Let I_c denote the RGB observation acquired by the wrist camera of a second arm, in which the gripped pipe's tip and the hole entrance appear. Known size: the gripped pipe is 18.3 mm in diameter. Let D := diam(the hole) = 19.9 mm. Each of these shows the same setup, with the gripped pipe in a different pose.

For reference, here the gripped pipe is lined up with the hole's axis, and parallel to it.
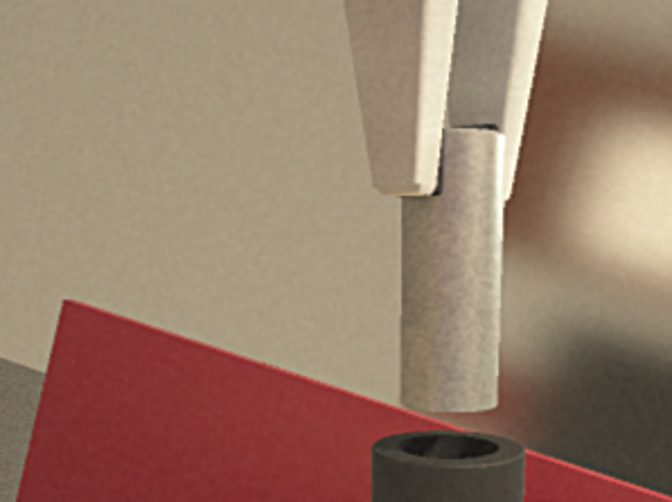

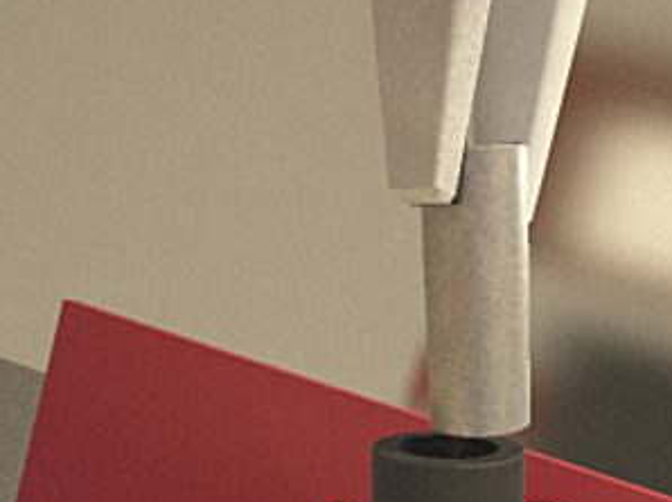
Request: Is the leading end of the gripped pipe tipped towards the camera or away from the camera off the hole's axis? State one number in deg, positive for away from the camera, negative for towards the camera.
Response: +5
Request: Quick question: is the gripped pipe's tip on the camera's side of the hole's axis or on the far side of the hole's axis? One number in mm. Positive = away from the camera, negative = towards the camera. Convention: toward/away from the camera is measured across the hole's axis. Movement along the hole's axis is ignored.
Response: -3.0
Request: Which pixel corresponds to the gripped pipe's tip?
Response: (479,421)

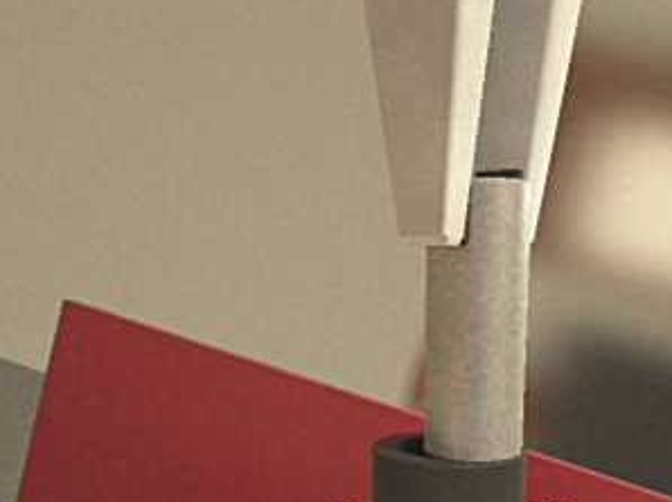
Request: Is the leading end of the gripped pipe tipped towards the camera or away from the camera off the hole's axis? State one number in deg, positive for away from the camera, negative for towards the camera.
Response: 0
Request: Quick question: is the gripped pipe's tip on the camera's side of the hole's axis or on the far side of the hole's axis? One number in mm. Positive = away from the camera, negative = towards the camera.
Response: -2.5
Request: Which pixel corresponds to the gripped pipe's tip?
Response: (472,449)

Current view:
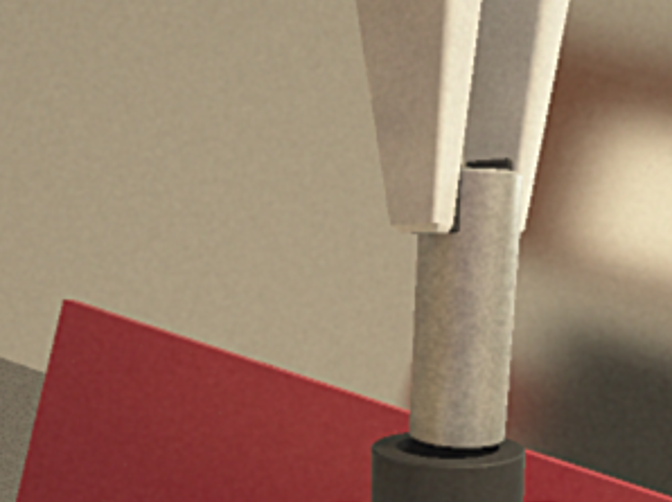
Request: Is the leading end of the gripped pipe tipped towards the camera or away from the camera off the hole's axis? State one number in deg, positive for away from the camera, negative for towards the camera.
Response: +2
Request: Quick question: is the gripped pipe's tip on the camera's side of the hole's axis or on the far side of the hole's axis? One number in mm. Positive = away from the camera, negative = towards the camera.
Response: +0.9
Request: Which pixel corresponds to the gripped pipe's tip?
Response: (456,434)

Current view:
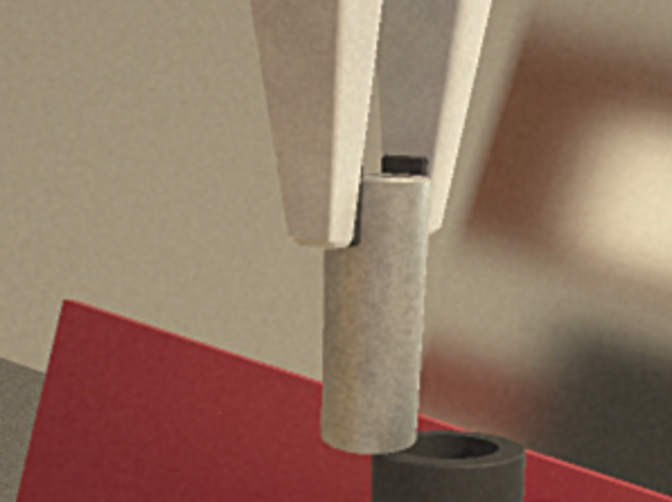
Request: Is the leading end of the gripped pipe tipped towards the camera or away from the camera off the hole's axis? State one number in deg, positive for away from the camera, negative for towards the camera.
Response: +8
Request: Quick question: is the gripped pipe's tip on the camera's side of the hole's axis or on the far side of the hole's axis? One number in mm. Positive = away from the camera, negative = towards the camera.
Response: +0.9
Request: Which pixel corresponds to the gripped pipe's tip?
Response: (368,435)

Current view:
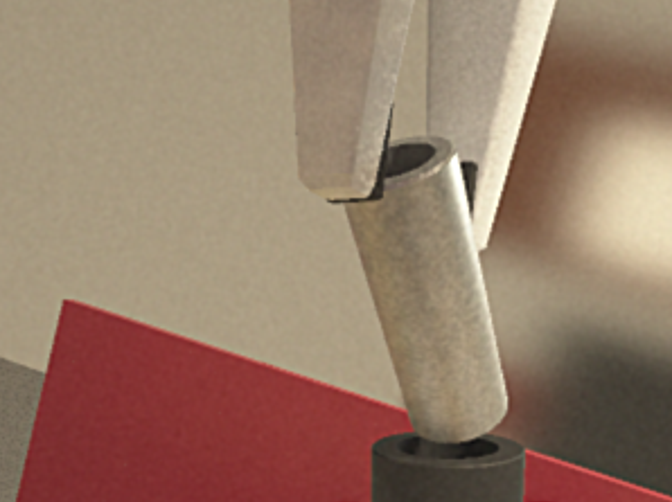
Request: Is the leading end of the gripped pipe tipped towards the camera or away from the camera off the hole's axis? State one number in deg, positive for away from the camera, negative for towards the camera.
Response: +28
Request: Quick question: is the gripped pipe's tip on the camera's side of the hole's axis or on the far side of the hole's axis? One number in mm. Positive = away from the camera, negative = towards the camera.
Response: -3.9
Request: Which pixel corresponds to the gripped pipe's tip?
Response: (458,409)

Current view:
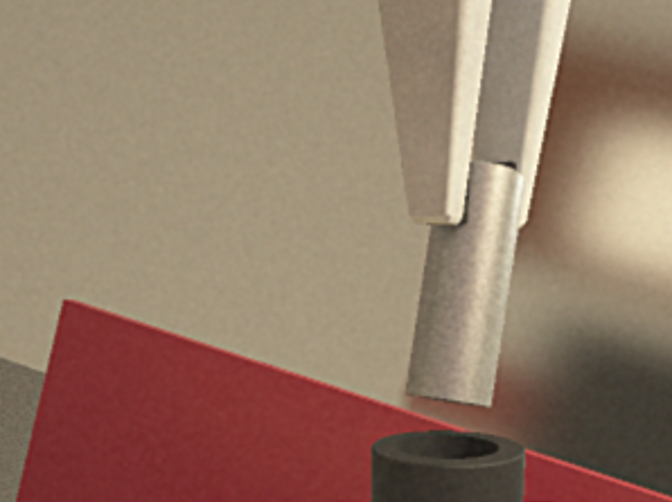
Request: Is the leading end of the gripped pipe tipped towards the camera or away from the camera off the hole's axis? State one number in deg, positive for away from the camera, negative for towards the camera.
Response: -12
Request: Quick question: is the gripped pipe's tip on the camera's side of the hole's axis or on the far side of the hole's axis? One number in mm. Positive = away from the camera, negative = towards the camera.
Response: +16.6
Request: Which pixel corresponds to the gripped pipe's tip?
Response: (447,400)

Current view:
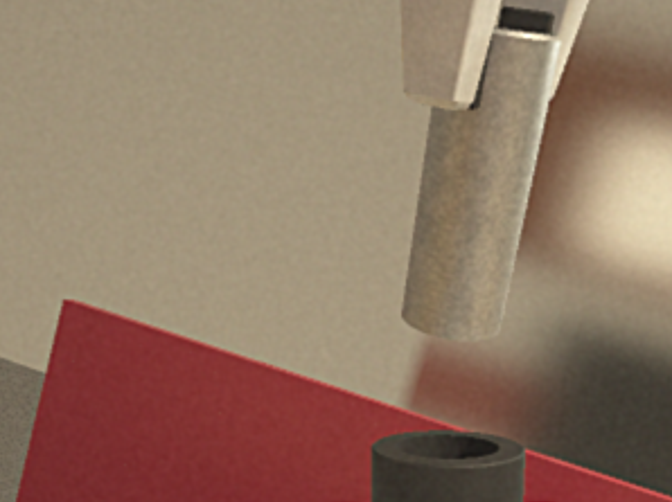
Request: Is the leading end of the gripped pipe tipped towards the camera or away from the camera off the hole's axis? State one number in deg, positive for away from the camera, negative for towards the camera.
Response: +16
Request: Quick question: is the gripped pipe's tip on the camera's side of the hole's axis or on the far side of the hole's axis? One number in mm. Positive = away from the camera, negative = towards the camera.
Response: -1.9
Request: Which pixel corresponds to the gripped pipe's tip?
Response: (450,320)
